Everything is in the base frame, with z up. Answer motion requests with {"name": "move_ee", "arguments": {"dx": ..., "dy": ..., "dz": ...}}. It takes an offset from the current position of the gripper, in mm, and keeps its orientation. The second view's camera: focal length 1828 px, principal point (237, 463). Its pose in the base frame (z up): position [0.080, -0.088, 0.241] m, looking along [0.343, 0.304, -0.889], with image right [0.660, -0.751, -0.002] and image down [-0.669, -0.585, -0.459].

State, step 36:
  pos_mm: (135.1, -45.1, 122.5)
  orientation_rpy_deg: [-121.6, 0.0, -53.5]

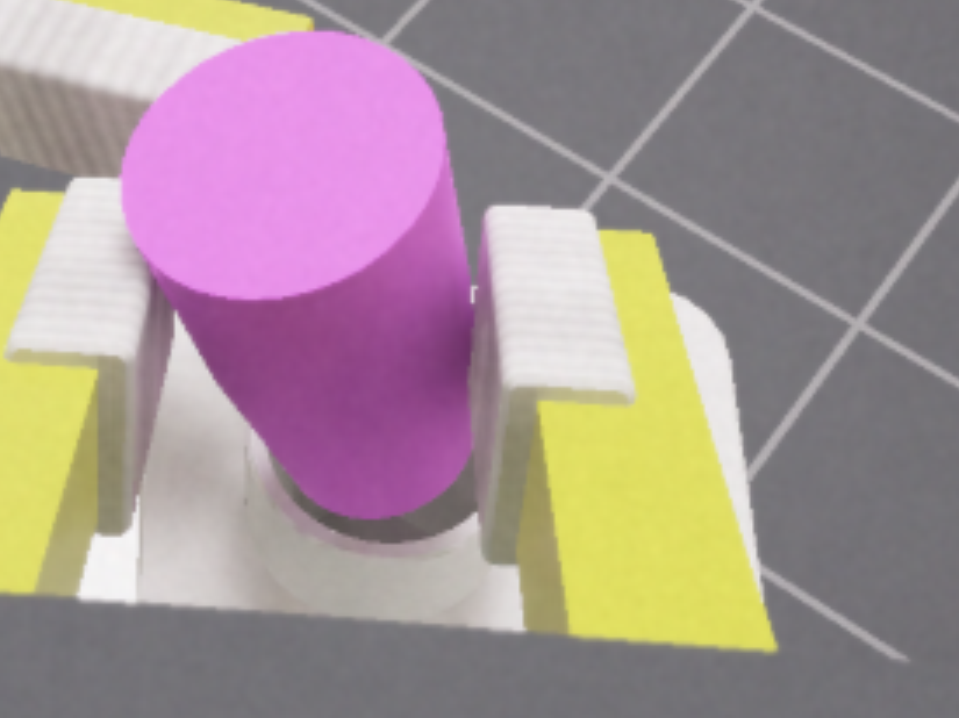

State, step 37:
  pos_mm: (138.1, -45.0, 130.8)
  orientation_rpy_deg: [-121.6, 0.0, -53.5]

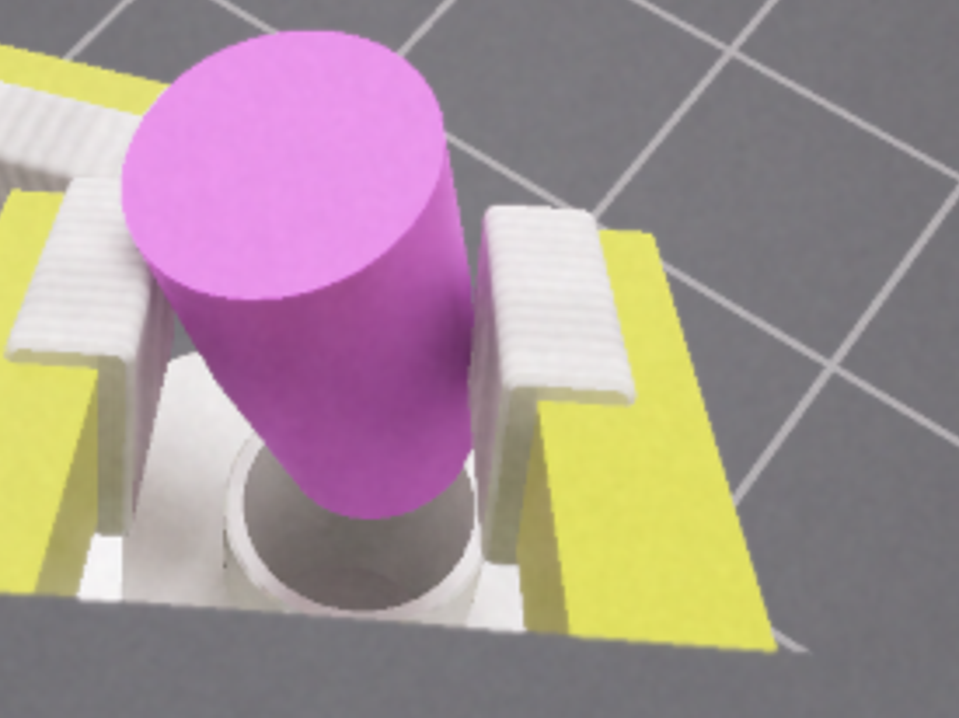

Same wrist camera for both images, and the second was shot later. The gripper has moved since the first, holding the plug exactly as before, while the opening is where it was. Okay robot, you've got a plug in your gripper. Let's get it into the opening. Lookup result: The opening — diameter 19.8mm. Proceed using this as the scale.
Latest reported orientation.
[-121.6, 0.0, -53.5]

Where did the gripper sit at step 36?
(135.1, -45.1, 122.5)

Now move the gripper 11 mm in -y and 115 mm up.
{"name": "move_ee", "arguments": {"dx": 0.0, "dy": -11.0, "dz": 115.0}}
